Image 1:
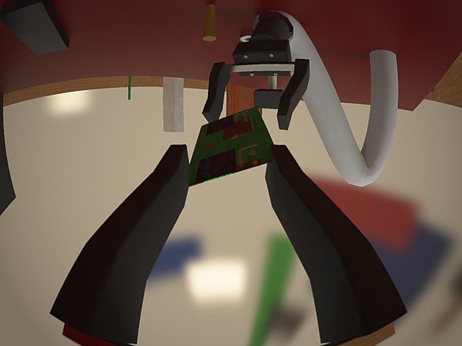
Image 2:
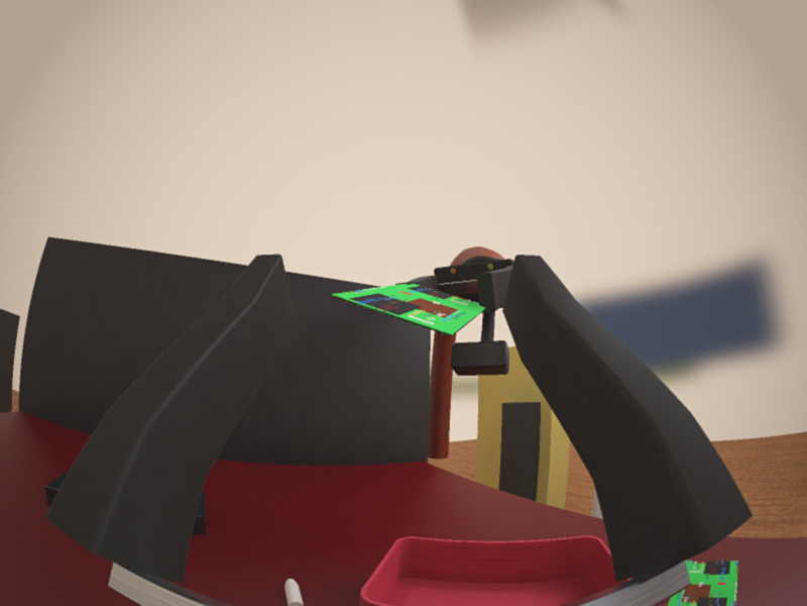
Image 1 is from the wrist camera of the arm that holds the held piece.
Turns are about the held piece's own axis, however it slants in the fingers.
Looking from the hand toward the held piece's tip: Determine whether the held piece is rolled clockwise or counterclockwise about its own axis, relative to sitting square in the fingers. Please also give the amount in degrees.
counterclockwise, 21 deg

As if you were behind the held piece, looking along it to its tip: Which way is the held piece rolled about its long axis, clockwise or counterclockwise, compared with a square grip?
counterclockwise

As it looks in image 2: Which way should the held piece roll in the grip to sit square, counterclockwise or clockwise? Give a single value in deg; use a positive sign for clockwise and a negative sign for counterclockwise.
-21
